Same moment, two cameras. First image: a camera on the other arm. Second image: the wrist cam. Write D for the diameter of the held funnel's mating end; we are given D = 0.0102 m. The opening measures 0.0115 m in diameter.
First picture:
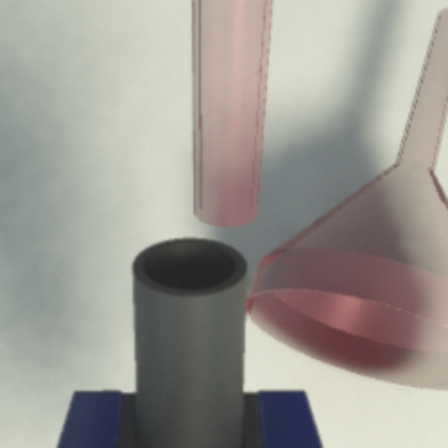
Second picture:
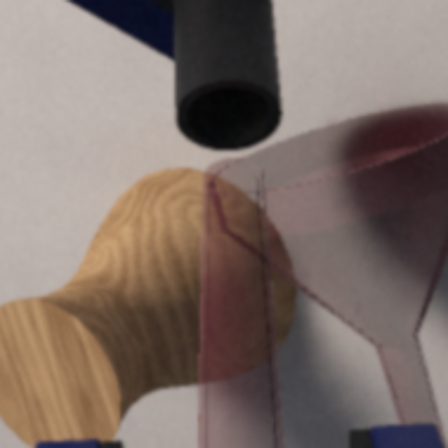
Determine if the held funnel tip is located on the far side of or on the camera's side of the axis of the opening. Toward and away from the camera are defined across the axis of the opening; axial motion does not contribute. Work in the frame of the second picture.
far side
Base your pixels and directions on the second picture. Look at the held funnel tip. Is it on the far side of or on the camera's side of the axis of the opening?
far side
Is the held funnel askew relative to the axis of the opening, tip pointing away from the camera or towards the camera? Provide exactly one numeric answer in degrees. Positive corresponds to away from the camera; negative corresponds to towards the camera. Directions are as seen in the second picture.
0
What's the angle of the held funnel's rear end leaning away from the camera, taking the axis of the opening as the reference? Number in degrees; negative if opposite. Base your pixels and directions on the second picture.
0
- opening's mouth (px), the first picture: [189, 265]
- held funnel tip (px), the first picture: [225, 211]
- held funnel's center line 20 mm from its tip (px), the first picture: [230, 62]
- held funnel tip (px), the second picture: [233, 177]
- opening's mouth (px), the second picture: [228, 116]
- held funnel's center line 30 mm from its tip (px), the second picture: [238, 372]
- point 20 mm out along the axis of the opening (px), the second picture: [234, 238]
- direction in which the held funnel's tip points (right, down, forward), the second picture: [-0.02, -0.75, 0.66]
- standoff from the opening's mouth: 4.6 mm
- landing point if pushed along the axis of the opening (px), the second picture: [232, 151]
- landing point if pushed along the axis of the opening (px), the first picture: [225, 243]
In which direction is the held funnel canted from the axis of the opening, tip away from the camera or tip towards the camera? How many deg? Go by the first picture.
away, 1 degree
